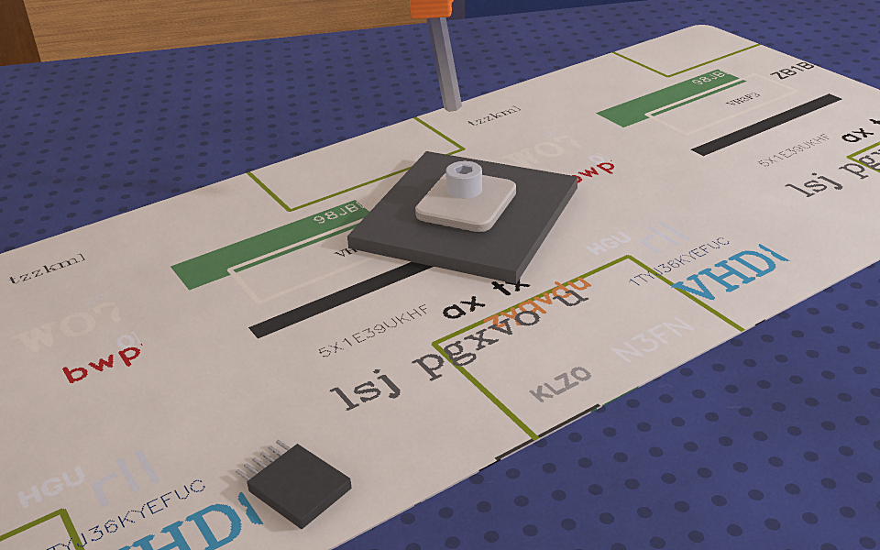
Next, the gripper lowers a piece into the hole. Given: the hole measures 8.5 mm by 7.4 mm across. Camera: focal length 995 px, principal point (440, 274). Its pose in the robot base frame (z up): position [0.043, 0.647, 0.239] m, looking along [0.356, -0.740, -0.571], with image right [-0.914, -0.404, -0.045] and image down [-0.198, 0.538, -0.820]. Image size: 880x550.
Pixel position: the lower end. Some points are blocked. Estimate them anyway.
(453, 108)

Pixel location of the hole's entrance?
(463, 169)

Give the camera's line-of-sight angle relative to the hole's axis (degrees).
61.2°

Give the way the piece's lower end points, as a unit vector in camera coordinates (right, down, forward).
[0.18, 0.82, 0.54]

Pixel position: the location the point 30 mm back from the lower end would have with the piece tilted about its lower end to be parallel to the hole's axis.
(450, 42)

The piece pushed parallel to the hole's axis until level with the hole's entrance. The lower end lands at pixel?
(455, 167)

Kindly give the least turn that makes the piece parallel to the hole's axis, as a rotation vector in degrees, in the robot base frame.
[2, -8, 0]

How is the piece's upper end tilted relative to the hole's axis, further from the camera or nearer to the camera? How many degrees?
Further, 1.6°

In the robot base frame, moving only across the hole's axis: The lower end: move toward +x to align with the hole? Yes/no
No

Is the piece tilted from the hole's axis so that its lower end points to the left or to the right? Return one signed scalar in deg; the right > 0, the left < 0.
7.7

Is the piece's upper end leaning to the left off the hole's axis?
Yes

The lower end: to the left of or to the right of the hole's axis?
Left

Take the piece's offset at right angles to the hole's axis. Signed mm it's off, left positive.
4 mm

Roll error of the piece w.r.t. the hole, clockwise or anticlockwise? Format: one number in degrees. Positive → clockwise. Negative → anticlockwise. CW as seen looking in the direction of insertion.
-19.8

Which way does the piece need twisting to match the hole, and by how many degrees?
Clockwise, 19.8°
